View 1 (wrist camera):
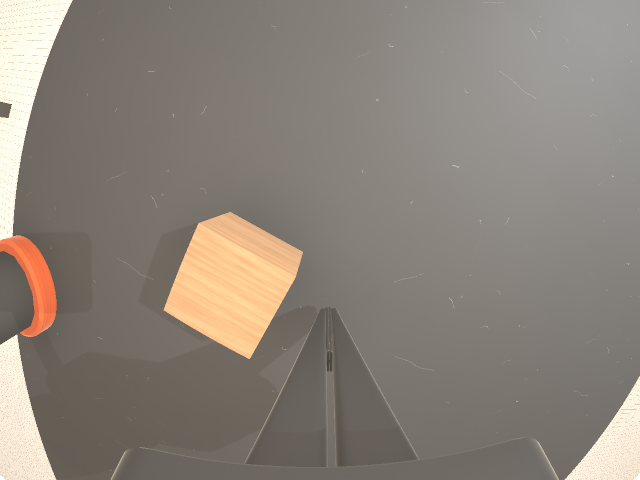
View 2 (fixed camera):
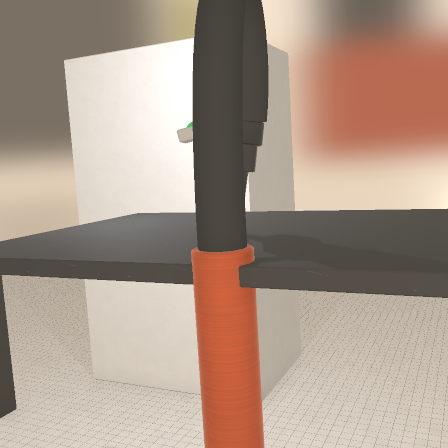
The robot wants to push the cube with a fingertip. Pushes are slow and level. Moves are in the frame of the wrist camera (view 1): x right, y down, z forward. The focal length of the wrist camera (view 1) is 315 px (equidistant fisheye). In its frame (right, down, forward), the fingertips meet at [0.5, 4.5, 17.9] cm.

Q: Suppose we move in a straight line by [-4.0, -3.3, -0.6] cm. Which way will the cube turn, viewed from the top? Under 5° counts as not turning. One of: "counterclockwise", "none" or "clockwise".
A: counterclockwise
